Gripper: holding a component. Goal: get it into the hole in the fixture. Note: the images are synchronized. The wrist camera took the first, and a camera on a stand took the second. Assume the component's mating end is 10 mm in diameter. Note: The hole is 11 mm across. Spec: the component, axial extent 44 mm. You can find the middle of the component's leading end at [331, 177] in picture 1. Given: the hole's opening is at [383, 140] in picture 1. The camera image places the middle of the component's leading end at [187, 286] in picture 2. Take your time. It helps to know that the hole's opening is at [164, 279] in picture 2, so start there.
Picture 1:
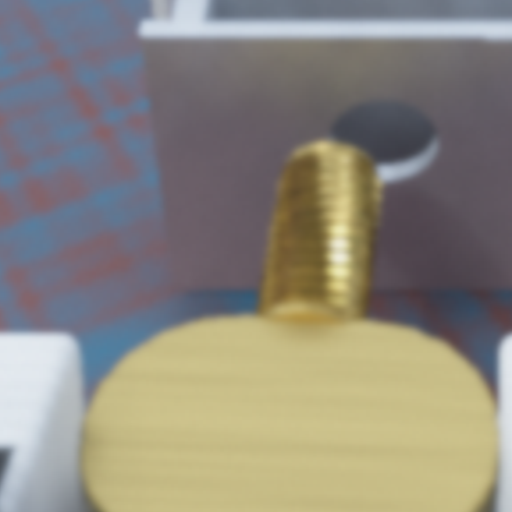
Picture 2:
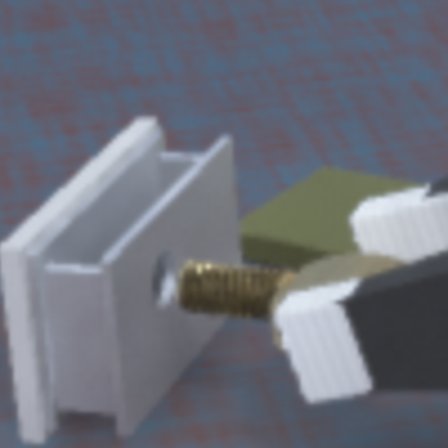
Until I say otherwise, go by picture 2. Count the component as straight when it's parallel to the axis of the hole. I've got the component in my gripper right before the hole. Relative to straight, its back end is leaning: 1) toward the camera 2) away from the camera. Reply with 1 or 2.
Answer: 1
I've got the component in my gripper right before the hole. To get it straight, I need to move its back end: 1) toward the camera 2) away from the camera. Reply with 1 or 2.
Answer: 2
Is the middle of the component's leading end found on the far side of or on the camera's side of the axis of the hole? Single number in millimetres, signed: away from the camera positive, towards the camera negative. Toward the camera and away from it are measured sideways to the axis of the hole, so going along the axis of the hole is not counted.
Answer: -5.0
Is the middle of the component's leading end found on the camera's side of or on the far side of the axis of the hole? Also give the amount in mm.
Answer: 5.0 mm to the camera's side
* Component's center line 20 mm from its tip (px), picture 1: [308, 338]
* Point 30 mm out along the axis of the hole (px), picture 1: [378, 378]
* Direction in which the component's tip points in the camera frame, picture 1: [0.05, -0.60, 0.80]
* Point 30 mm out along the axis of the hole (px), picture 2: [313, 291]
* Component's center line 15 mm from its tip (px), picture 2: [260, 294]
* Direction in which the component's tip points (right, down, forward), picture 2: [-0.93, -0.10, 0.34]
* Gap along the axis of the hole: 6.7 mm
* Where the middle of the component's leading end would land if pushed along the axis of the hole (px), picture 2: [153, 283]
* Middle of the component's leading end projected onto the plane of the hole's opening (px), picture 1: [334, 131]
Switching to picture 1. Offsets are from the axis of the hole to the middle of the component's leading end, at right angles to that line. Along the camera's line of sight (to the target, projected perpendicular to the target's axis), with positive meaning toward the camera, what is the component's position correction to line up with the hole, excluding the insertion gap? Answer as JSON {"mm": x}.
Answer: {"mm": -1.0}
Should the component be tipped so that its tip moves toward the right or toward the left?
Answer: Its tip should move toward the left.
